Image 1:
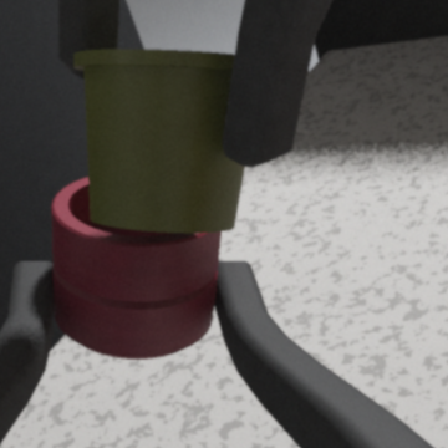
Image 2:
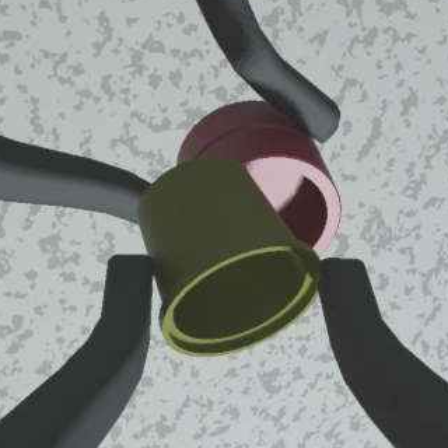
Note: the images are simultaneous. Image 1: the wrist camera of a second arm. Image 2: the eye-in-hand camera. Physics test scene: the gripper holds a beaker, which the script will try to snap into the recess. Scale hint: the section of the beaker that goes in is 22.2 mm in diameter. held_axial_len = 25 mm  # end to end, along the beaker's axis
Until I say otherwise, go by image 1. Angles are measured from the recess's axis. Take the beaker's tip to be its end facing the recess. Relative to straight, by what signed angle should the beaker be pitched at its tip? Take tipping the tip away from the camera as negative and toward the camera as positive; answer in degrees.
-19°
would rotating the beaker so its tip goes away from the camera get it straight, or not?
yes
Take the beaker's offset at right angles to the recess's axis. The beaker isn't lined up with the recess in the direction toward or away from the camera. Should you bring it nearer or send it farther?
Farther
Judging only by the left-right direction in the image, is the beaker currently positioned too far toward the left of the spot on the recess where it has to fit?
No
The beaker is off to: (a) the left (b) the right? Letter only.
b
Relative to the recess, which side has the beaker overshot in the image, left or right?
Right
